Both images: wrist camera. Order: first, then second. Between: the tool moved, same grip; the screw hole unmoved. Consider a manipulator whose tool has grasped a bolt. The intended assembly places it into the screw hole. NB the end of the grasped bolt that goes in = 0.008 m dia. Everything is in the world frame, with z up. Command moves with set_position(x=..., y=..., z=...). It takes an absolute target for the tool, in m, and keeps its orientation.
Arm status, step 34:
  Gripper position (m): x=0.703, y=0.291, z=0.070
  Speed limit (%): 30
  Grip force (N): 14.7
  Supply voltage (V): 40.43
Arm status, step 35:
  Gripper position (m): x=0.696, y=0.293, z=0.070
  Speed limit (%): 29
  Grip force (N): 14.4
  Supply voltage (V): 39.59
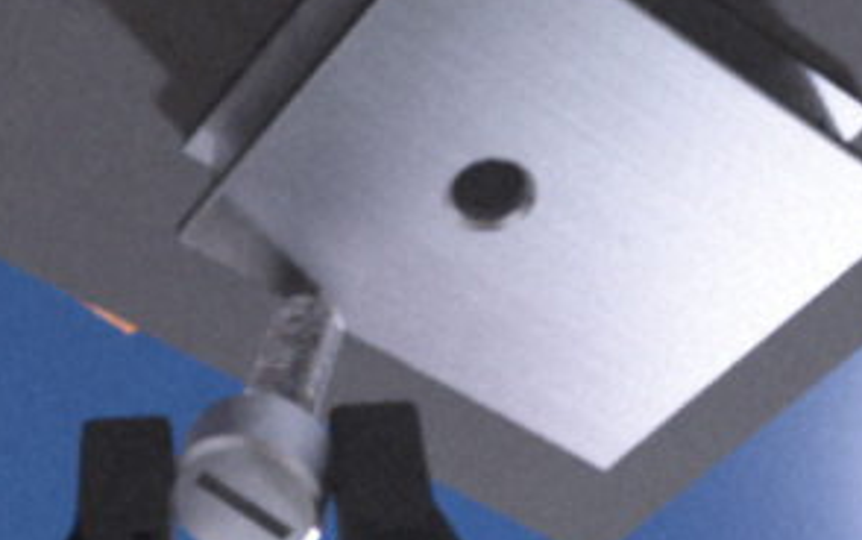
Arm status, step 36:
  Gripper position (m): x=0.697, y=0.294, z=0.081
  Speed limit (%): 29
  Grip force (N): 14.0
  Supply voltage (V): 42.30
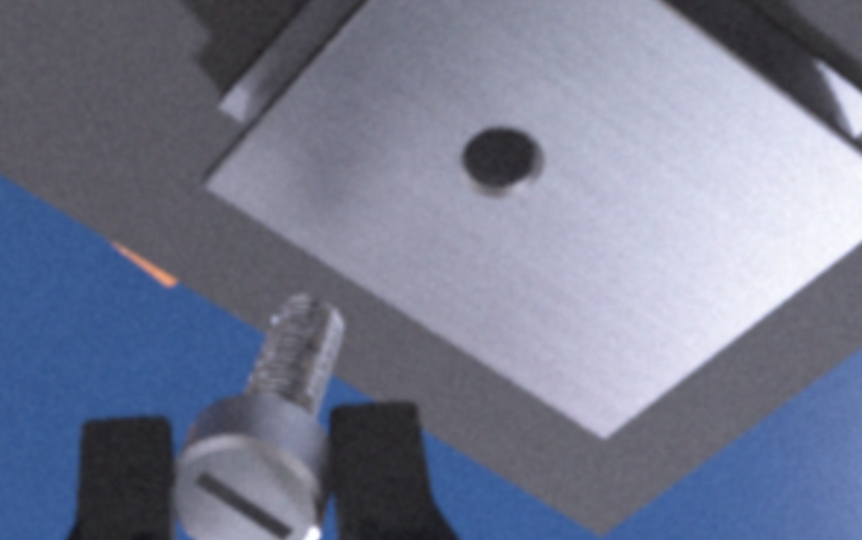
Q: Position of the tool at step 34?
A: x=0.703, y=0.291, z=0.070
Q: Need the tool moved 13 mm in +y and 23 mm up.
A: set_position(x=0.697, y=0.307, z=0.104)
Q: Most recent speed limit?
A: 29%
